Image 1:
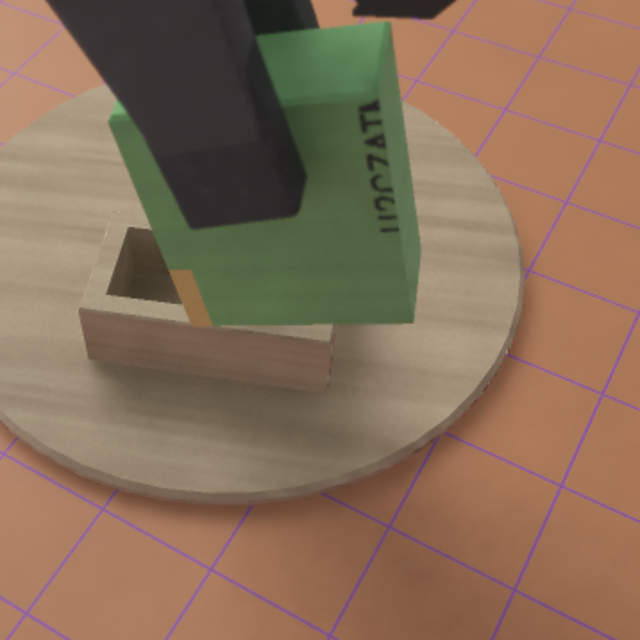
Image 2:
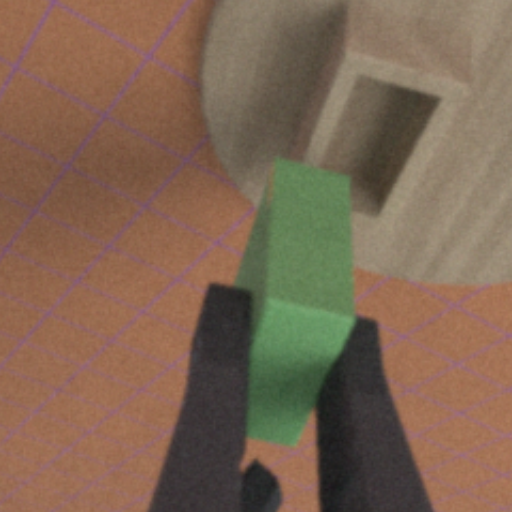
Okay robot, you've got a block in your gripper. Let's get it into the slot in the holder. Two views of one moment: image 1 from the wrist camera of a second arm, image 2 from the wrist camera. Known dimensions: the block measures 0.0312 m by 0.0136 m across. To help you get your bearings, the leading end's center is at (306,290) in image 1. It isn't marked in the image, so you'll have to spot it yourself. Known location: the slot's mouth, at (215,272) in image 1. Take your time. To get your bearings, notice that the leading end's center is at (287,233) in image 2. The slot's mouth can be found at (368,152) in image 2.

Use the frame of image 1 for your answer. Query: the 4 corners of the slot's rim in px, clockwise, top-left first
(128,226), (323,250), (311,322), (105,294)
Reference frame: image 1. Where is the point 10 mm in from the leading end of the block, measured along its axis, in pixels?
(292,241)
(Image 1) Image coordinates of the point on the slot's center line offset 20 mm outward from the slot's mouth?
(212,180)
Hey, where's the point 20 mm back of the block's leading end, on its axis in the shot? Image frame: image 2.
(284,304)
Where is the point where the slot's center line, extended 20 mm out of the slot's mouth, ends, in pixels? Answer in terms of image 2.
(362,237)
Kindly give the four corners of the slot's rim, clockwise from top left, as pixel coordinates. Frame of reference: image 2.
(358,73), (442,97), (377,217), (304,198)
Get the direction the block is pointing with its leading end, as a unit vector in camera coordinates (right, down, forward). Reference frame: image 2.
[0.03, -0.70, 0.72]
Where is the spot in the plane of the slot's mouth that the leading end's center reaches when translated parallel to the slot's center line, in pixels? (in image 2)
(293,192)
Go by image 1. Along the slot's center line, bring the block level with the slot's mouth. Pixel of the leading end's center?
(302,334)
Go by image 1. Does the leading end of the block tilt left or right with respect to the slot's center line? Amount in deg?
right, 13 degrees
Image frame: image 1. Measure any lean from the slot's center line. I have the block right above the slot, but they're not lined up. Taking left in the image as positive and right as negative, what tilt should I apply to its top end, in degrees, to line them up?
-13°
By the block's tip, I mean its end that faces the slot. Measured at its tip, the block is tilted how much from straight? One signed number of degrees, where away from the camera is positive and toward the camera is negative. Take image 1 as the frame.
-3°
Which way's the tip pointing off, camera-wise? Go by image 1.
Toward the camera.
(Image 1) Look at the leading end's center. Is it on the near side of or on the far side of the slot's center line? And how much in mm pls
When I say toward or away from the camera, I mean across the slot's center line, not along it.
near side, 12.2 mm
